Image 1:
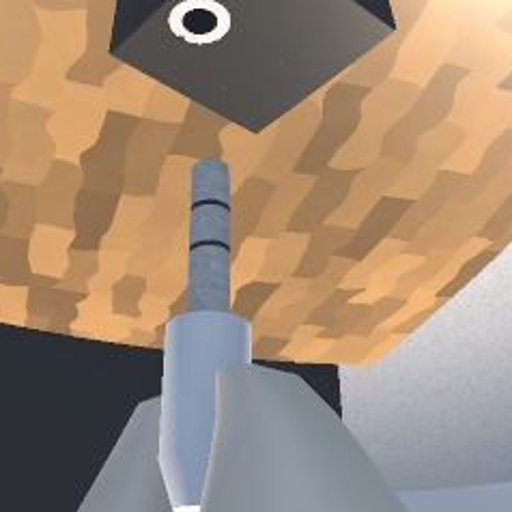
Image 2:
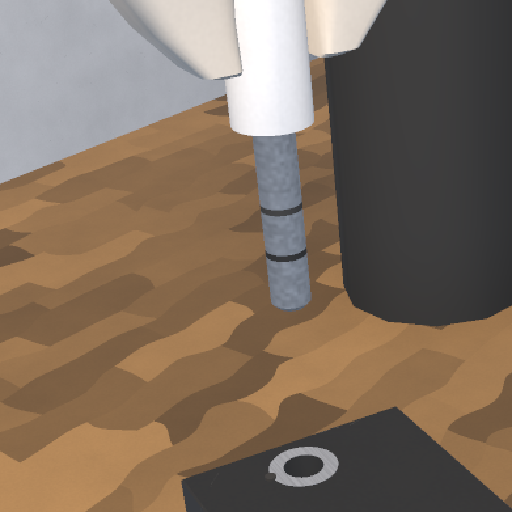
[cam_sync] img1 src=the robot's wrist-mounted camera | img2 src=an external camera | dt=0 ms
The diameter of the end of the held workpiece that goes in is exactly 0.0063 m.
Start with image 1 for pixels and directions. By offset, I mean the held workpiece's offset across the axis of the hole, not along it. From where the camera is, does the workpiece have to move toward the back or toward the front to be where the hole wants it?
front
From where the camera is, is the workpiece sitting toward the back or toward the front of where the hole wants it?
back
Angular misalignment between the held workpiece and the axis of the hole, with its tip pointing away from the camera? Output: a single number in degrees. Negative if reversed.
0
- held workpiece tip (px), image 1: [210, 165]
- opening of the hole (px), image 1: [199, 21]
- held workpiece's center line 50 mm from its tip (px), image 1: [205, 458]
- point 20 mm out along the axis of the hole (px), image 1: [198, 97]
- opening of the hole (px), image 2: [303, 466]
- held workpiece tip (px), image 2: [291, 305]
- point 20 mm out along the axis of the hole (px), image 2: [293, 367]
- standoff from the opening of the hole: 33.3 mm
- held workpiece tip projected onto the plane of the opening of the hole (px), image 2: [309, 476]
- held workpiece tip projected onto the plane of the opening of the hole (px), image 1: [211, 31]
